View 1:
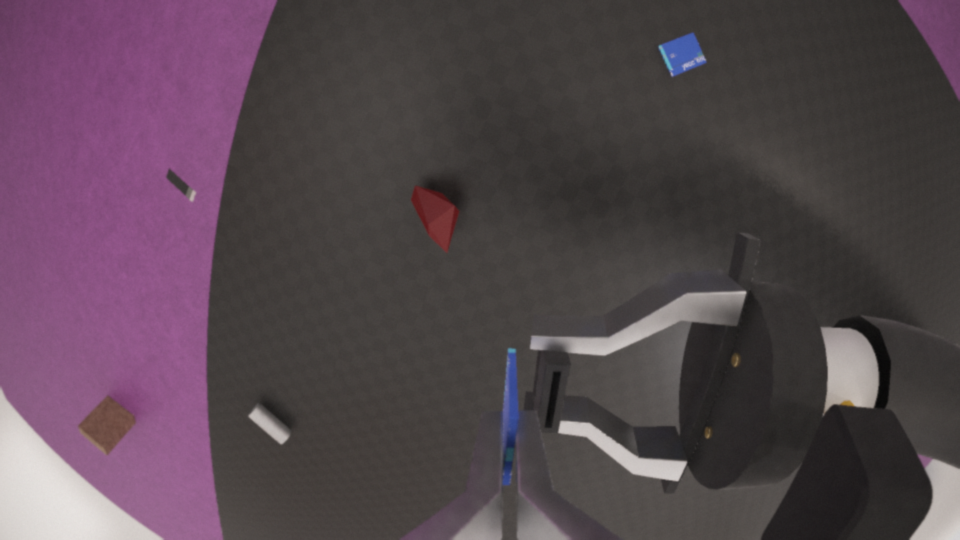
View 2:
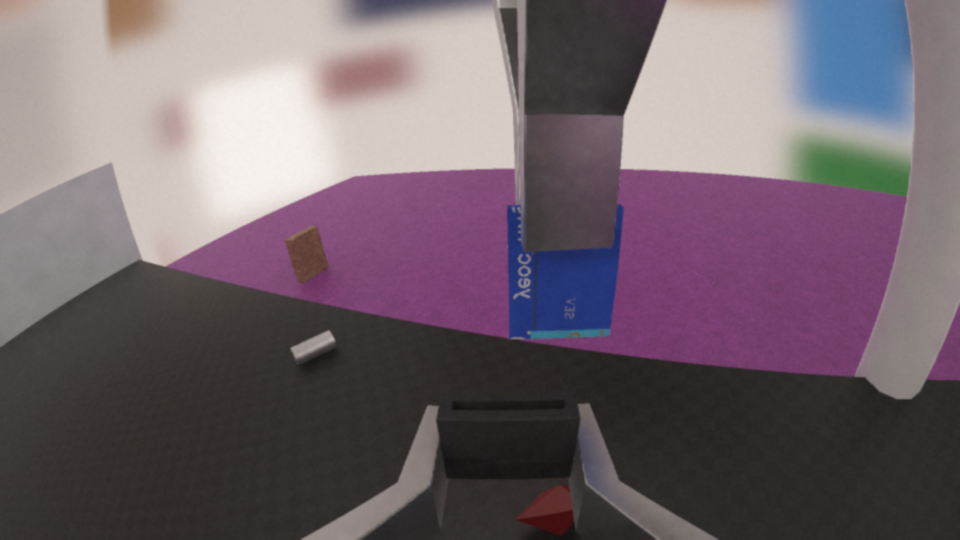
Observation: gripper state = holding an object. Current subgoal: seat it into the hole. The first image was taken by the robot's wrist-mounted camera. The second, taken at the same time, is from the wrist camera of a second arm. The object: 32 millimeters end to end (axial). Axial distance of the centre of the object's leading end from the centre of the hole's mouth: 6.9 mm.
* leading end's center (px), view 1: (508, 381)
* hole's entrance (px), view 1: (552, 401)
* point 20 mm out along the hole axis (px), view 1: (558, 440)
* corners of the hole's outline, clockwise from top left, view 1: (553, 371), (561, 371), (551, 428), (544, 428)
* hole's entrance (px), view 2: (508, 405)
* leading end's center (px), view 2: (559, 336)
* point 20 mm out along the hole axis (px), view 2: (507, 329)
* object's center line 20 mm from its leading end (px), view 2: (563, 259)
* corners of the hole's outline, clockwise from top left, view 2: (452, 401), (564, 399), (566, 408), (450, 410)
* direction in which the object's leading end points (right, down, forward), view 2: [0.05, 0.90, 0.44]
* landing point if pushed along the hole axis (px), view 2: (557, 358)
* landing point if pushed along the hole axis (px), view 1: (508, 369)
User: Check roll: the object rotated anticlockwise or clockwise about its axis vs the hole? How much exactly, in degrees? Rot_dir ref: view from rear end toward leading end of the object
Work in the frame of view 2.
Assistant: 0°
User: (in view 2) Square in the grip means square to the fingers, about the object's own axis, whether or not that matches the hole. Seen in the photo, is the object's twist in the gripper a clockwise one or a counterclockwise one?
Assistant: It's a clockwise twist.
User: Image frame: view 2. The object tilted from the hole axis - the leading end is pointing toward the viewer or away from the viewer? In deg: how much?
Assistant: 0°
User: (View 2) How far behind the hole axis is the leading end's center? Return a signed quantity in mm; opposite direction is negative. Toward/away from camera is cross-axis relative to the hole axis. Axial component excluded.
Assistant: 16.9
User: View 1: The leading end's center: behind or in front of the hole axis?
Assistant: in front
